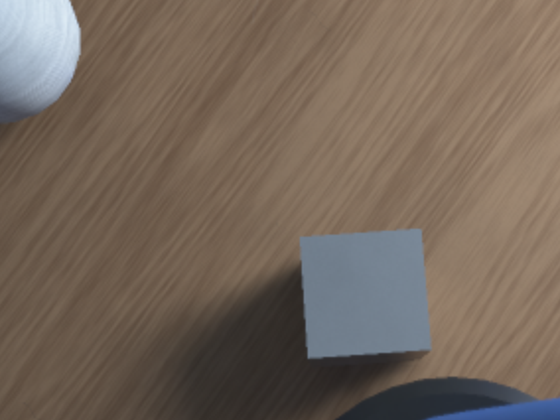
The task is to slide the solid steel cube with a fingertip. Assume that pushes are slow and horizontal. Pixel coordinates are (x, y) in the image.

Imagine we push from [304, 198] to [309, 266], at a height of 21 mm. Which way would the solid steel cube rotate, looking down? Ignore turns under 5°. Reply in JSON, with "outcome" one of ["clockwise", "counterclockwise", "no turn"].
{"outcome": "counterclockwise"}
